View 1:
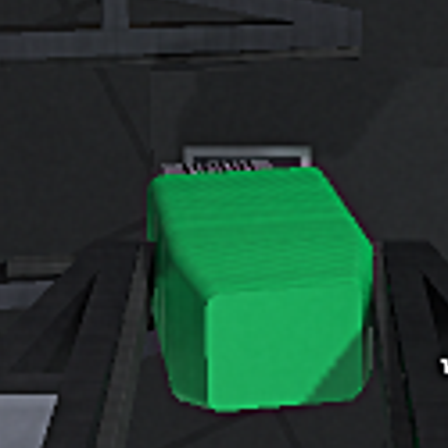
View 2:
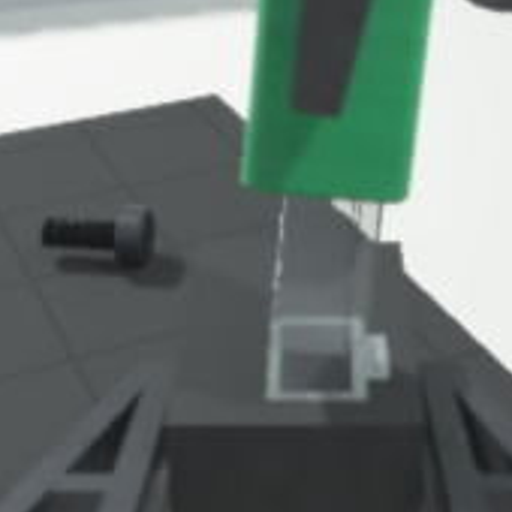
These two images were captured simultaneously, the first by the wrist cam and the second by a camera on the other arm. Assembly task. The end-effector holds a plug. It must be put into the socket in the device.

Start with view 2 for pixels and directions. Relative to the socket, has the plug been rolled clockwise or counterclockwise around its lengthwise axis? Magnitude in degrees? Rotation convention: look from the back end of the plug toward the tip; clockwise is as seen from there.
0.1 degrees counterclockwise
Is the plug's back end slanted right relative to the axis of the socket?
yes
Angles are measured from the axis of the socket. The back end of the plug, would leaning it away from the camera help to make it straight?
No
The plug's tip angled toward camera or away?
toward
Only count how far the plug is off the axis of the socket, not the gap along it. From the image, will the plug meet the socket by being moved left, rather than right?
No
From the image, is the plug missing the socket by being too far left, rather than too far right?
Yes
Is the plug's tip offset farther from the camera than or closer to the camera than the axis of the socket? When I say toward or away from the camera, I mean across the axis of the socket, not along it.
closer
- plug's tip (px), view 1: [215, 189]
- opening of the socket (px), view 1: [247, 187]
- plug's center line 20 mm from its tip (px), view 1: [244, 254]
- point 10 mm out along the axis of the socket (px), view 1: [246, 207]
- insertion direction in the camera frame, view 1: [-0.01, -0.11, 0.99]
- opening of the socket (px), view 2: [316, 356]
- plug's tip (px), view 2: [307, 329]
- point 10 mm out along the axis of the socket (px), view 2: [316, 266]
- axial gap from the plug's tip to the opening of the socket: 5.2 mm
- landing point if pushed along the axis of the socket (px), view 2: [307, 376]
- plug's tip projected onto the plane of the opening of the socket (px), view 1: [217, 179]
